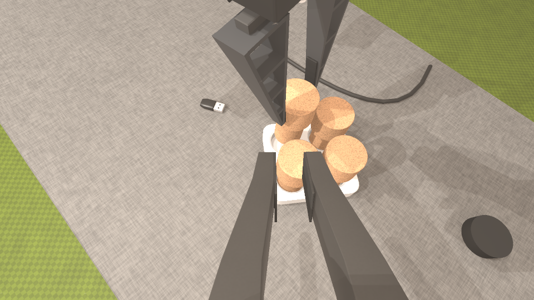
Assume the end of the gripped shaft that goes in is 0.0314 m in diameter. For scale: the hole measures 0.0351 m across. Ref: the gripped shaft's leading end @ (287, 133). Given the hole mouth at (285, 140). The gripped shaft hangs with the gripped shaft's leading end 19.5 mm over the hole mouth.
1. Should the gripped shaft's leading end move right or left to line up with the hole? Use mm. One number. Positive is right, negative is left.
-1
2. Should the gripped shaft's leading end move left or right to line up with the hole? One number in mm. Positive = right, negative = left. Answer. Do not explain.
-1
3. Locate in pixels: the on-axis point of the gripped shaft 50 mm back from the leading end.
(294, 109)
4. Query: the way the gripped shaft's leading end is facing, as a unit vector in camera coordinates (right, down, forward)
[-0.06, 0.42, 0.91]
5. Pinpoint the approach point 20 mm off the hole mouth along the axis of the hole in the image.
(287, 132)
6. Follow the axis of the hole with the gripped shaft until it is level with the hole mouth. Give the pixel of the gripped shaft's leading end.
(285, 140)
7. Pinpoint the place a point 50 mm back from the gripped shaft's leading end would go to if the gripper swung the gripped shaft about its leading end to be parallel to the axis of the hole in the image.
(293, 108)
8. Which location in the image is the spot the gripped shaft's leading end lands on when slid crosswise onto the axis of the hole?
(287, 132)
